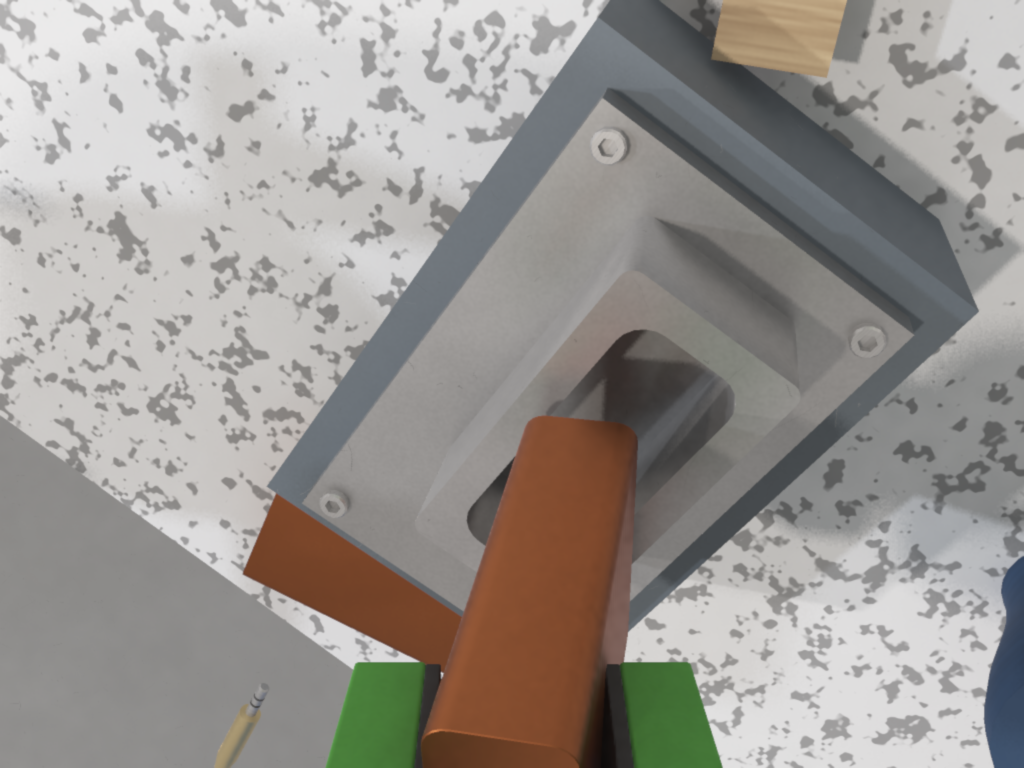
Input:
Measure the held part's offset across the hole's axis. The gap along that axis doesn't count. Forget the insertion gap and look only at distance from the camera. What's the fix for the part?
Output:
Move it toward the camera.
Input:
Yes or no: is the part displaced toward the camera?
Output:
No
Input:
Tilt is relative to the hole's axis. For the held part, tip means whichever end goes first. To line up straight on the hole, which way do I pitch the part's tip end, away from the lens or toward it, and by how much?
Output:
Away from the lens, 4°
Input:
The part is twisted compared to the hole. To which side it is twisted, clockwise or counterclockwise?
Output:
Counterclockwise
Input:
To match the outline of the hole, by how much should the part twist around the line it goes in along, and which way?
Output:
Clockwise, 35°.
